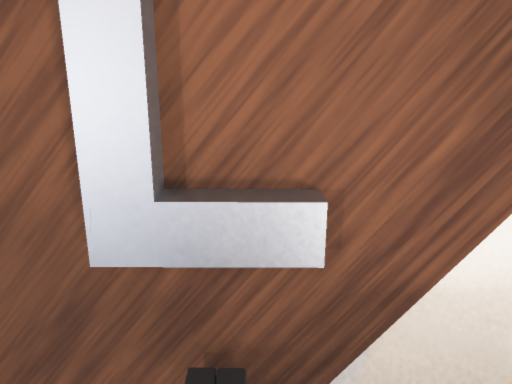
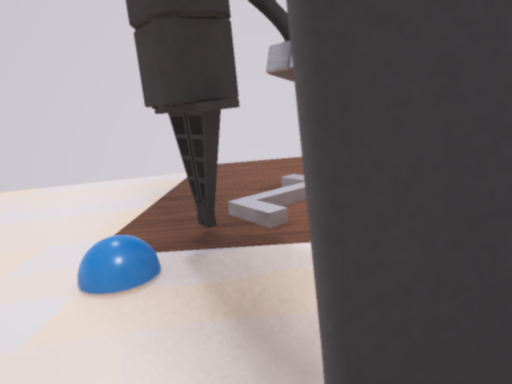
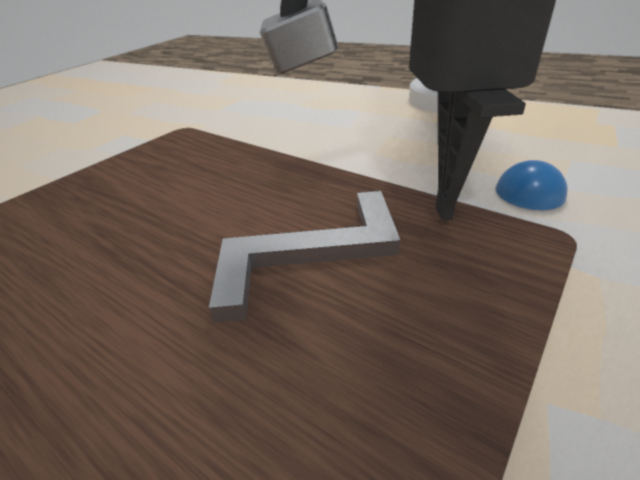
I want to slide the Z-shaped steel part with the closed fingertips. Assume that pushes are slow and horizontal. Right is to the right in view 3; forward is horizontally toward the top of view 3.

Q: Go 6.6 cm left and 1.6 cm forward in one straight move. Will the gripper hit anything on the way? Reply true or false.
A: true
